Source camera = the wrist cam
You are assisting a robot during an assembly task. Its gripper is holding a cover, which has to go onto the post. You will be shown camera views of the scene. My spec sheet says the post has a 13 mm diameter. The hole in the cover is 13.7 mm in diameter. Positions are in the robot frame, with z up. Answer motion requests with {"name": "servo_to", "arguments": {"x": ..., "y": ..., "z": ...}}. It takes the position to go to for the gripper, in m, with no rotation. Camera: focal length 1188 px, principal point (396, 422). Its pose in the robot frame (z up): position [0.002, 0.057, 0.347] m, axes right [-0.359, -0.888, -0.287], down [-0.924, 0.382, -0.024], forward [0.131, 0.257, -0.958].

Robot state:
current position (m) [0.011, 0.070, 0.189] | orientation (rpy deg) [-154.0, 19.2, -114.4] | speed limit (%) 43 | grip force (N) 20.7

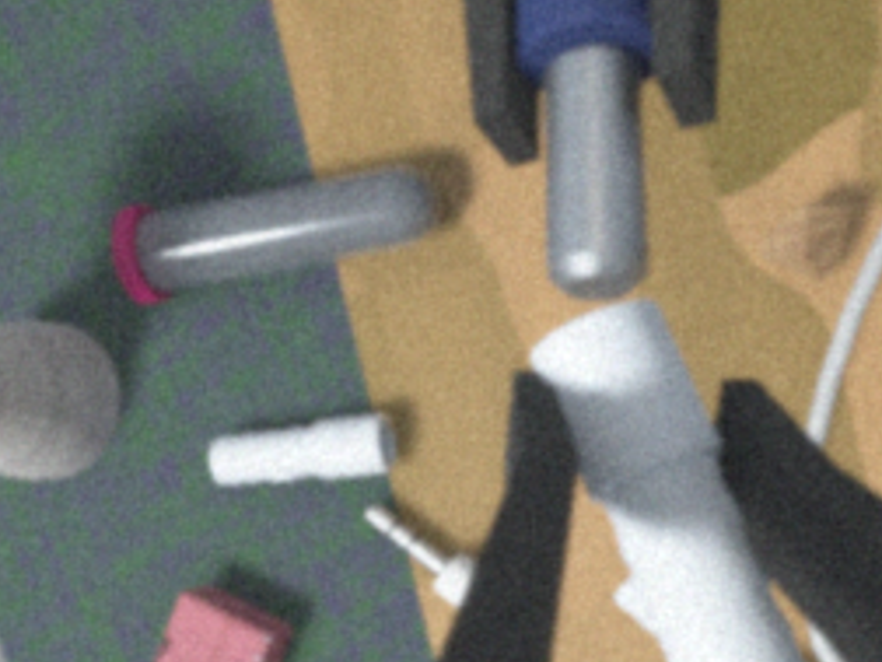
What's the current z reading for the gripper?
0.189

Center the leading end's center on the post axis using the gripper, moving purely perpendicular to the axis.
{"name": "servo_to", "arguments": {"x": 0.011, "y": 0.069, "z": 0.192}}
